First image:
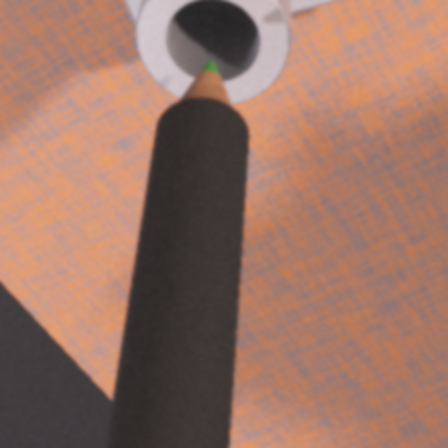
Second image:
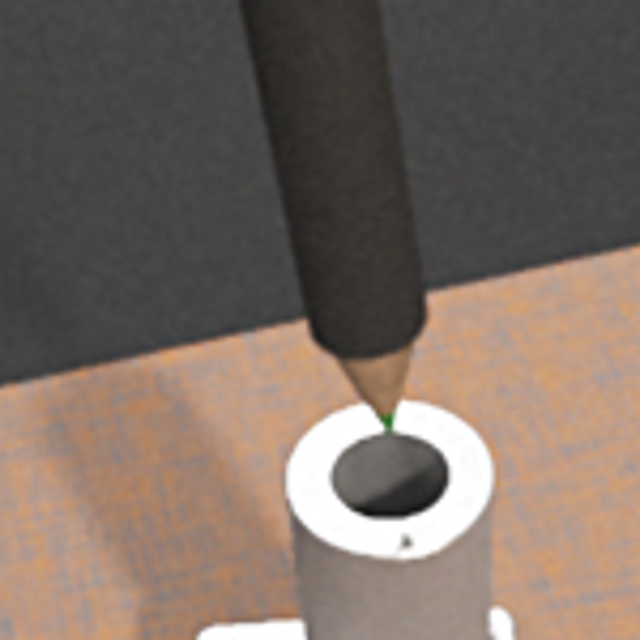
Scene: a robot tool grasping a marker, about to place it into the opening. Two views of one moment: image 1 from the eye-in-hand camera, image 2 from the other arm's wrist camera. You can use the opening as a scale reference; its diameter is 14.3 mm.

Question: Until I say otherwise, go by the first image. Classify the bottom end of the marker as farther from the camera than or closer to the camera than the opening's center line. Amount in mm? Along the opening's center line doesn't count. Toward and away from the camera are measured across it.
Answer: 0.2 mm closer
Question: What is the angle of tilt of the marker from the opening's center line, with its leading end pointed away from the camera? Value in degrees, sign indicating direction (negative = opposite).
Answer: -6
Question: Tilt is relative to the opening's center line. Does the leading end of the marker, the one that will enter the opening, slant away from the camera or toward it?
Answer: toward
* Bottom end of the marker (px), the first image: (210, 64)
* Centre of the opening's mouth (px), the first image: (213, 41)
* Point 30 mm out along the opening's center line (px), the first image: (199, 151)
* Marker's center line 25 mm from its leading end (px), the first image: (198, 177)
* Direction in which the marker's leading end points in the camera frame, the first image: [0.00, -0.68, 0.73]
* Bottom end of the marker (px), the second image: (389, 429)
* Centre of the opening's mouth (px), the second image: (390, 475)
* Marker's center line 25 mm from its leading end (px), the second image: (356, 255)
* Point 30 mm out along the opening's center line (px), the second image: (380, 277)
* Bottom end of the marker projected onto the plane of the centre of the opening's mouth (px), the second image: (391, 476)
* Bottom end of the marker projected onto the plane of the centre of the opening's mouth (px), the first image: (213, 40)
